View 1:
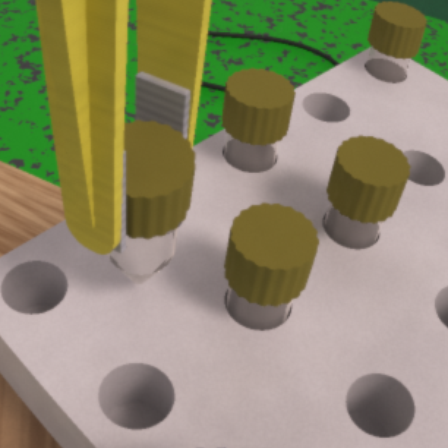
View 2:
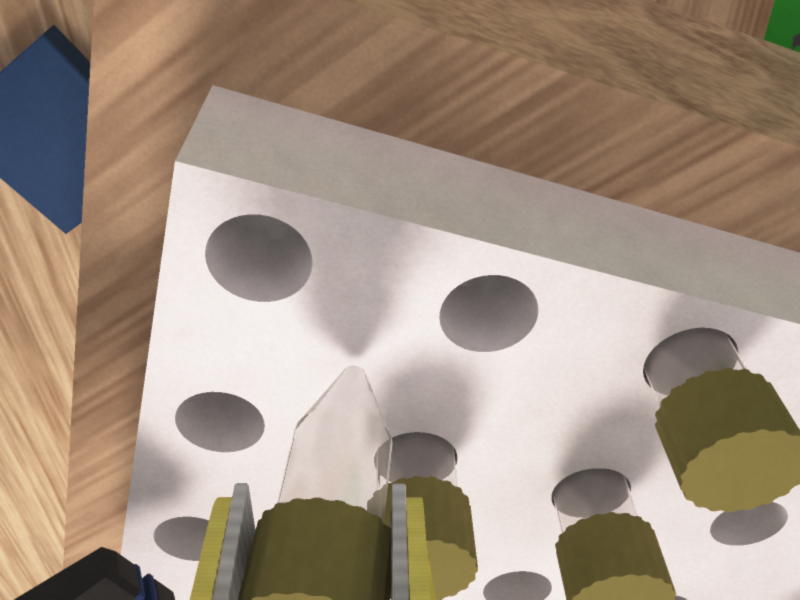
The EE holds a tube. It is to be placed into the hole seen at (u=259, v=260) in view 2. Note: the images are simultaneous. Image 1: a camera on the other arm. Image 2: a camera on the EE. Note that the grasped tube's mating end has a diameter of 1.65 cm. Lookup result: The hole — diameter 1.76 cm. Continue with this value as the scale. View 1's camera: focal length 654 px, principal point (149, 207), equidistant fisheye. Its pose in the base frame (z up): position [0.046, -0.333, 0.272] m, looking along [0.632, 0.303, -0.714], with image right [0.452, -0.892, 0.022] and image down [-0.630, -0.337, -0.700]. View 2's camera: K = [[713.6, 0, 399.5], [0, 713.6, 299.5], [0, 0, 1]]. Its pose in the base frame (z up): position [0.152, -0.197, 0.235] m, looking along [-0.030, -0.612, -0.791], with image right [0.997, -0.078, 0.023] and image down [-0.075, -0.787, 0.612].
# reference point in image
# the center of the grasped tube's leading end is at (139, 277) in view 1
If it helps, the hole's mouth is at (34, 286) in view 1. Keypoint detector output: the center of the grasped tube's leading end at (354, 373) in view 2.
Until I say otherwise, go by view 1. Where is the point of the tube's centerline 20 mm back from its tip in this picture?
(140, 232)

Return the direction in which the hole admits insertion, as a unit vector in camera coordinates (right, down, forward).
[-0.02, 0.70, 0.71]

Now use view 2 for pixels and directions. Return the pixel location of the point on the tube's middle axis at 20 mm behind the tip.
(338, 465)

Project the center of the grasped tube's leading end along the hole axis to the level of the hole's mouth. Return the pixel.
(355, 360)

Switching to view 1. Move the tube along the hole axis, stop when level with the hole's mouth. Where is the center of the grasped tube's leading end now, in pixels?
(139, 285)

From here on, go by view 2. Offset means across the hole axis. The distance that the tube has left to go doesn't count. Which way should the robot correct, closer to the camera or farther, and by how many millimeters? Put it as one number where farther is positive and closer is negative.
-19.8 mm

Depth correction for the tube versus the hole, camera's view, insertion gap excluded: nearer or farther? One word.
nearer

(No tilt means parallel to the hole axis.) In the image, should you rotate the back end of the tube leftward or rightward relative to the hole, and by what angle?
Rightward, 5°

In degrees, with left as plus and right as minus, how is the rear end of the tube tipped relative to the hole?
+5°

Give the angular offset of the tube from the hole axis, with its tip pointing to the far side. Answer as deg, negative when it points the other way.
-5

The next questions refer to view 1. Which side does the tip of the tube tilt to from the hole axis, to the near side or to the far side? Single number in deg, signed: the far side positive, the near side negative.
8

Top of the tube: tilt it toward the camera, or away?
Away

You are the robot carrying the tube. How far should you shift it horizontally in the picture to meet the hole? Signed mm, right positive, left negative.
-27.1 mm

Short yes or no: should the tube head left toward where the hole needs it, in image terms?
Yes
